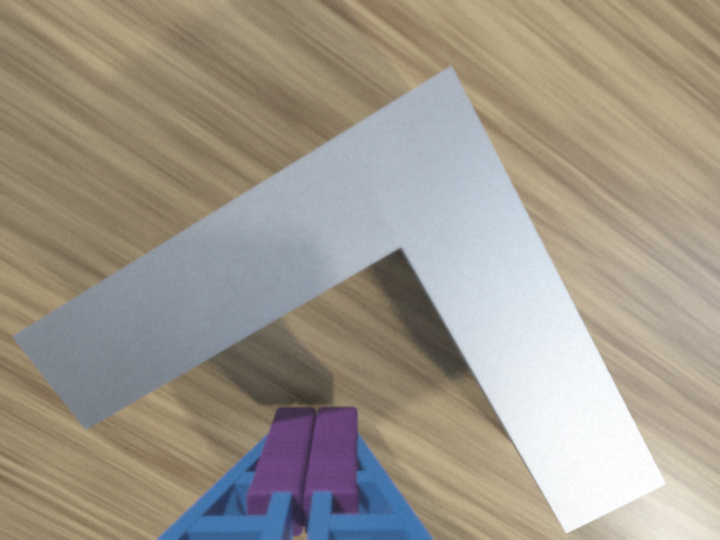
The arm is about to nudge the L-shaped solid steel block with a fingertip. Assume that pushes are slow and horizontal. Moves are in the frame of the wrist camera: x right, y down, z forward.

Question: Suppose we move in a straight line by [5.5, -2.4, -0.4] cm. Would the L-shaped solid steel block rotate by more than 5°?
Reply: Yes.

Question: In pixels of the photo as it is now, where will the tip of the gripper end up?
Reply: [534, 332]

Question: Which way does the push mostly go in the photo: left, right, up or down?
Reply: right

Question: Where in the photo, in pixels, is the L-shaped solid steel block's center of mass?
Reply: [377, 290]

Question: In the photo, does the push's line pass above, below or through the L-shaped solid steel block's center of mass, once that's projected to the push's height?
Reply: Below it

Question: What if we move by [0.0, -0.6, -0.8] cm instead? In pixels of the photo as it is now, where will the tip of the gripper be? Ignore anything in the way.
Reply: [313, 411]

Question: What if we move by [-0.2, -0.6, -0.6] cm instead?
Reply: [307, 406]
